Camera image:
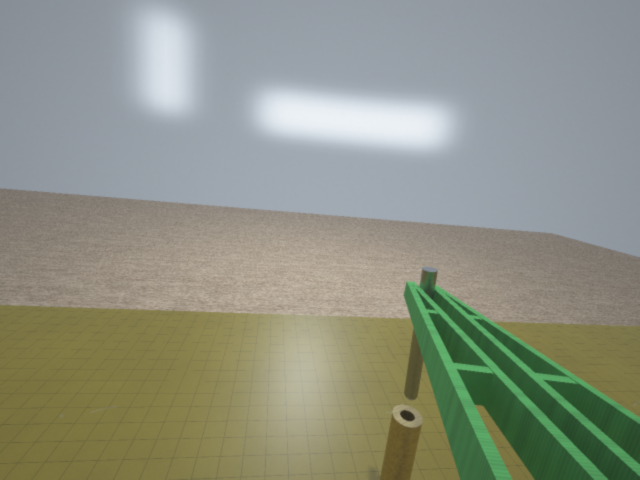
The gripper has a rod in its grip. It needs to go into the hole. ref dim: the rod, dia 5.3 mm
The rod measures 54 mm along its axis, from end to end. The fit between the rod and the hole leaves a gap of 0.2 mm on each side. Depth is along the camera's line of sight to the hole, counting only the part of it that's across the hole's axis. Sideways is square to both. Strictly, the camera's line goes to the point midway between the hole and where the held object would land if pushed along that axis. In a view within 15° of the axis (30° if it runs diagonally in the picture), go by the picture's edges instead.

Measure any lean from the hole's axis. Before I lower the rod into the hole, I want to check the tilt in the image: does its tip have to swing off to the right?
No

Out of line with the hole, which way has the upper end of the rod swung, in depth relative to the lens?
Toward the lens

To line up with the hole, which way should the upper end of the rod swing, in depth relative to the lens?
Away from the lens
